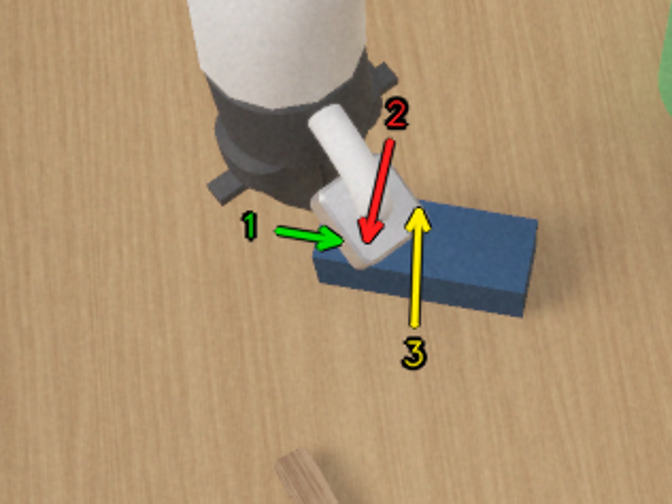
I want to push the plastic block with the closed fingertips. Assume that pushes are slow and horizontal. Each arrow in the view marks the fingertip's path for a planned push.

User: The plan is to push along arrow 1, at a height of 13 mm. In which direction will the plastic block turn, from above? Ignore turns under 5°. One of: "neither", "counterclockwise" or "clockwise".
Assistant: neither
